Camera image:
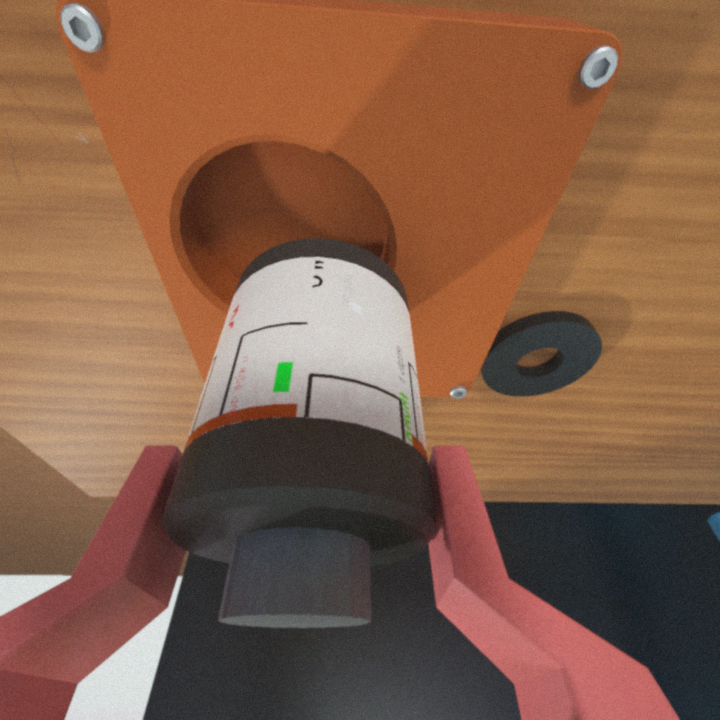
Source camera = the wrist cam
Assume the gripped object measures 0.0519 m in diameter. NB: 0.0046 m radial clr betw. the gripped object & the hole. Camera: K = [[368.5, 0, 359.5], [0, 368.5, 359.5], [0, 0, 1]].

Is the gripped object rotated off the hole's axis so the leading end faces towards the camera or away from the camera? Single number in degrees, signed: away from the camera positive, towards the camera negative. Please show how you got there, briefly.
If it were straight, the gripped object would be seen about 41° from end-on
It's seen about 43° from end-on
Its back end leans 43 - 41 = 2° away from the camera, so its leading end points towards the camera
Answer: -2
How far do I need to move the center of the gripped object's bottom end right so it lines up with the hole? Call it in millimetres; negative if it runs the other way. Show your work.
Leading end at (323, 309), hole at (286, 257)
Gap along the axis ≈ 7.7 mm
Pushed straight in, it lands at (325, 293)
Its miss has a component of 43.1 px right
Scale that way ≈ 3.28 px/mm
Offset = 43.1 / 3.28 = 13.1 mm
Answer: -13.1
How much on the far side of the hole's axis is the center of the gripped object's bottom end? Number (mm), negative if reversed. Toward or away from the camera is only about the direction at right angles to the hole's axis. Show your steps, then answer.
Leading end at (323, 309), hole at (286, 257)
Gap along the axis ≈ 7.7 mm
Pushed straight in, it lands at (325, 293)
Its miss has a component of 28.1 px away from the camera
Scale that way ≈ 2.66 px/mm
Offset = 28.1 / 2.66 = 10.6 mm
Answer: +10.6
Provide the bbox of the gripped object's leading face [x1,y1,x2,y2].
[244, 241, 400, 358]
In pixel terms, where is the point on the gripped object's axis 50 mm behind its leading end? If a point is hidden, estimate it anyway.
(310, 462)
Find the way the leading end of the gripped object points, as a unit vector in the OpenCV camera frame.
[0.00, -0.77, 0.64]
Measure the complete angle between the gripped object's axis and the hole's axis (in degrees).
2°
